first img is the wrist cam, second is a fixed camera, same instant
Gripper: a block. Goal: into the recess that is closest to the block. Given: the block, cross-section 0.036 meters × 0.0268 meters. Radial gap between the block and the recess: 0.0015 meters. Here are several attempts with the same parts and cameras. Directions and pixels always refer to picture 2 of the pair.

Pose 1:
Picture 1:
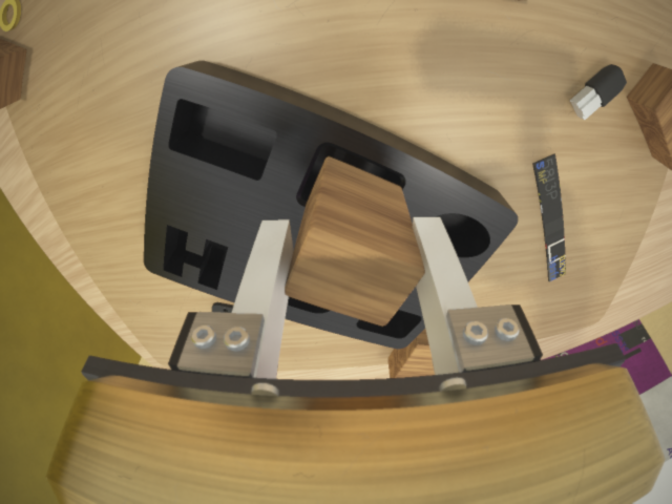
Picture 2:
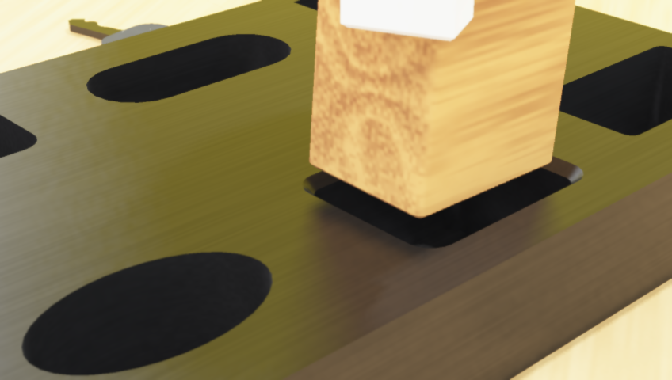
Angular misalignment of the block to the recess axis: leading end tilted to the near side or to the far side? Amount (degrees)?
Near side, 1.1°
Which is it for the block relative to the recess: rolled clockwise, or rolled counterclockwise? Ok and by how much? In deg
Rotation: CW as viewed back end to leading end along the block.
Counterclockwise, 1.5°
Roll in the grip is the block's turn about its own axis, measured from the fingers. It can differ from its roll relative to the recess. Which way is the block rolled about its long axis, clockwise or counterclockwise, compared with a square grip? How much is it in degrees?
Clockwise, 24.5°
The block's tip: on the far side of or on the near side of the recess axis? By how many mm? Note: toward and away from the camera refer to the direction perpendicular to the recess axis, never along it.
0 mm

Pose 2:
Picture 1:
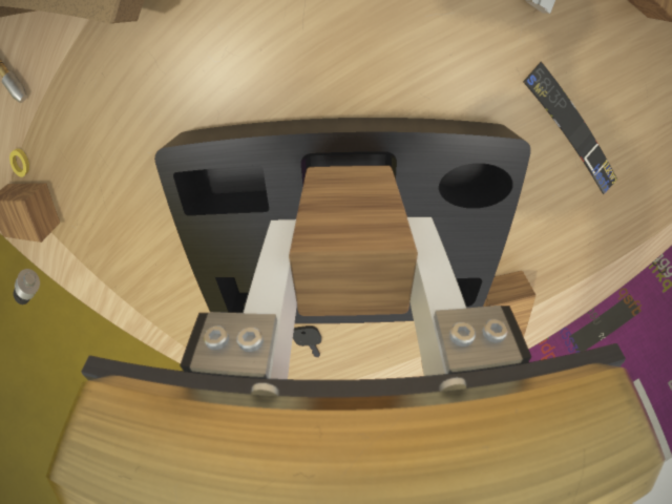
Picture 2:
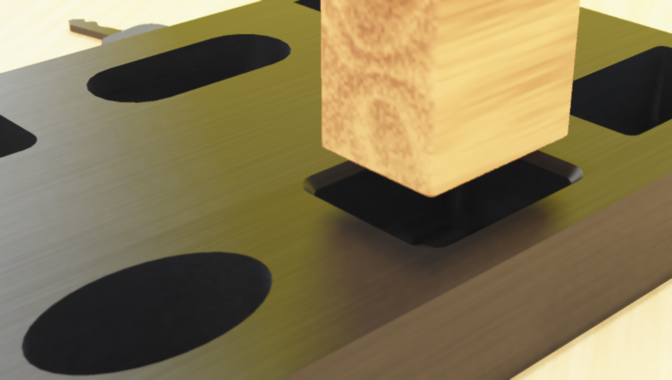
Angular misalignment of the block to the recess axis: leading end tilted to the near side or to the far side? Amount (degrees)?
0.0°
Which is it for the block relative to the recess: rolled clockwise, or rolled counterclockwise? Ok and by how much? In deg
0.0°
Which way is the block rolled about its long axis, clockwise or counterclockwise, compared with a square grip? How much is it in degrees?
0.0°
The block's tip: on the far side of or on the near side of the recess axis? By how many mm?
0 mm

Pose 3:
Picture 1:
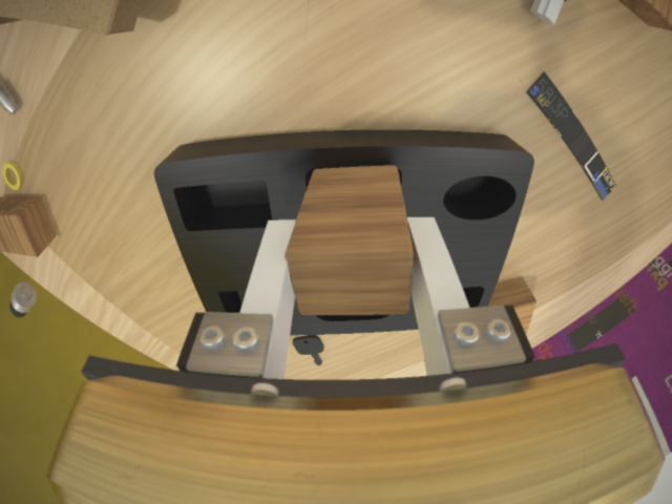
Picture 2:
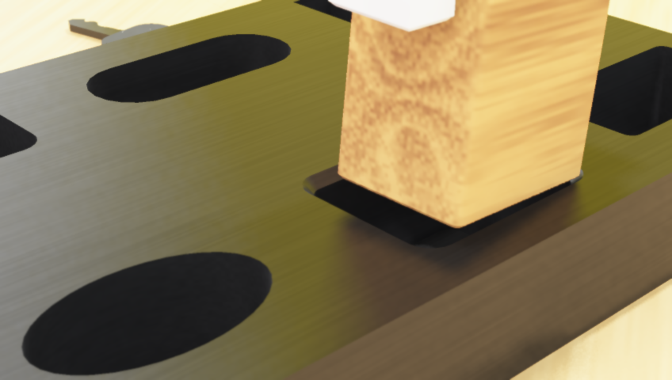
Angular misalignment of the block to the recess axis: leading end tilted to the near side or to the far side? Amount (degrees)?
Near side, 3.7°
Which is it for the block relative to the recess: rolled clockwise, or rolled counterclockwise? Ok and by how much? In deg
Counterclockwise, 3.8°
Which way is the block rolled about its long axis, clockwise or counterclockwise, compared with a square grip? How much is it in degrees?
Counterclockwise, 3.8°
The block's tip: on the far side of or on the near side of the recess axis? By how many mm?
Near side, 4 mm
